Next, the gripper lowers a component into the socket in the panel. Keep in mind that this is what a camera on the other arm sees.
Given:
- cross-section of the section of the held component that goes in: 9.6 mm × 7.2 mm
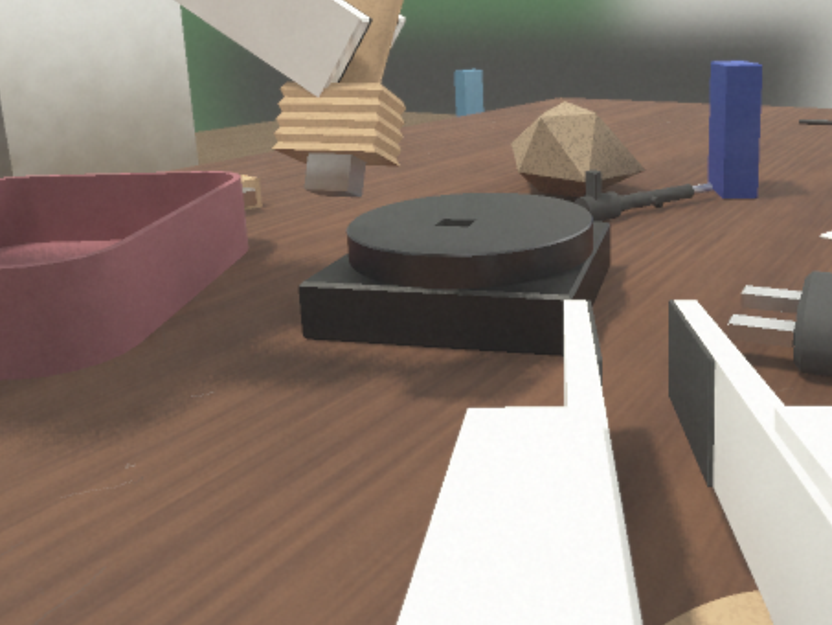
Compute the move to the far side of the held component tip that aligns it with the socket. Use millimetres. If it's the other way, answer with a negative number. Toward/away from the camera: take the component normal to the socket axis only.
52.3
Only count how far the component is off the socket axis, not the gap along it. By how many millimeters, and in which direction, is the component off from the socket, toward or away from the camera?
52.3 mm toward the camera
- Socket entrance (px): (455, 222)
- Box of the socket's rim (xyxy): [434, 218, 476, 226]
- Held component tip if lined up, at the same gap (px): (452, 148)
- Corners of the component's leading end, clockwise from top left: (305, 190), (346, 191), (360, 197), (320, 196)
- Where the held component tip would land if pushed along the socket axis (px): (341, 291)
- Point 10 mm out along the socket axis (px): (454, 188)
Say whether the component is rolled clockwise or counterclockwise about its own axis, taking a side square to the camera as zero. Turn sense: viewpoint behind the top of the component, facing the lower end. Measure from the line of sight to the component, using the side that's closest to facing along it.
Clockwise
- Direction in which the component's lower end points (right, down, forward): [-0.07, 0.98, -0.19]
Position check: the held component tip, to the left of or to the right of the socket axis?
Left
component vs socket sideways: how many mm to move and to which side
28.6 mm, right
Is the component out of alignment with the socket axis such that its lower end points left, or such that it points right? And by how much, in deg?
9.3° left
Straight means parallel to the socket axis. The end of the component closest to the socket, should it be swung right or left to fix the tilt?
It should be swung right.
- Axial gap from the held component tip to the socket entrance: 21.7 mm
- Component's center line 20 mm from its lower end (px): (344, 102)
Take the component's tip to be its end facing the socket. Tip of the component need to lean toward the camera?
No
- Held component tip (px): (333, 193)
